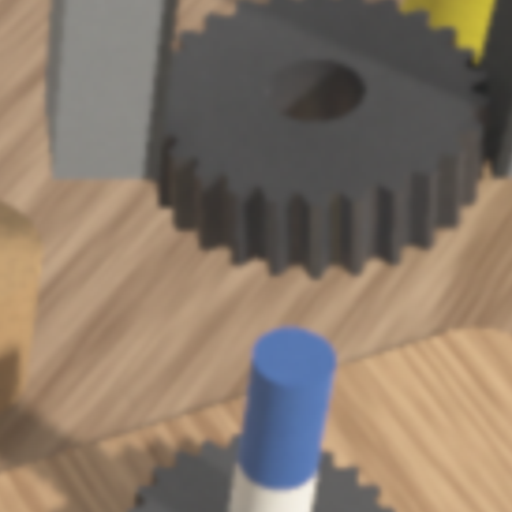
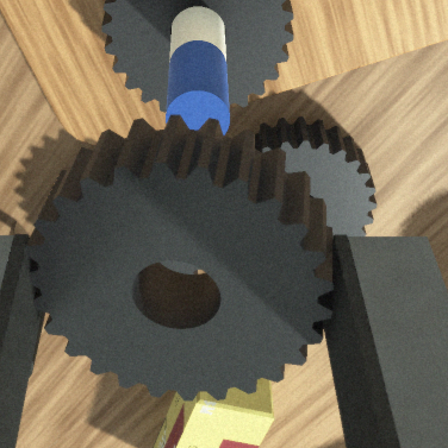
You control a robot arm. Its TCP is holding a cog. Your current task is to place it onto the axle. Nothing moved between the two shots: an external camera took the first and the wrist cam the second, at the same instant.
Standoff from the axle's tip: 33.4 mm
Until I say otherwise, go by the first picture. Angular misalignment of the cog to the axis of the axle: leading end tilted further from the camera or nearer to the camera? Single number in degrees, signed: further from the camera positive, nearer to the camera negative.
1.4
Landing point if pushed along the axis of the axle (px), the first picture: (285, 360)
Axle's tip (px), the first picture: (294, 357)
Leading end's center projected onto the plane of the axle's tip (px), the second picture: (190, 123)
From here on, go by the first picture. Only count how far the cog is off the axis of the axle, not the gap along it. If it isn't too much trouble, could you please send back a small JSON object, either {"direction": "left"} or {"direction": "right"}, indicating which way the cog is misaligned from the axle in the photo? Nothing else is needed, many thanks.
{"direction": "left"}
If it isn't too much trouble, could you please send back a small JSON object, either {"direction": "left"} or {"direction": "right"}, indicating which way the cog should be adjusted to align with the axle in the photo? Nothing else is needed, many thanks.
{"direction": "right"}
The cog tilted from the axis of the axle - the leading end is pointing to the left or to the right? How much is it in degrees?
7.1 degrees right
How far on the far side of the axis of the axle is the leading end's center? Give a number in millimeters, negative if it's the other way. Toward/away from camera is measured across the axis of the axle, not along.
-0.9
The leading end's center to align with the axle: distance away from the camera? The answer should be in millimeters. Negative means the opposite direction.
0.9
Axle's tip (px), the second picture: (197, 119)
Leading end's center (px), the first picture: (316, 164)
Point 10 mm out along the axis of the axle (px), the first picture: (303, 301)
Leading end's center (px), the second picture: (188, 242)
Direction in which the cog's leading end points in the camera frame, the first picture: [0.07, 0.69, 0.72]
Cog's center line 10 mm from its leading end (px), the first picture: (315, 99)
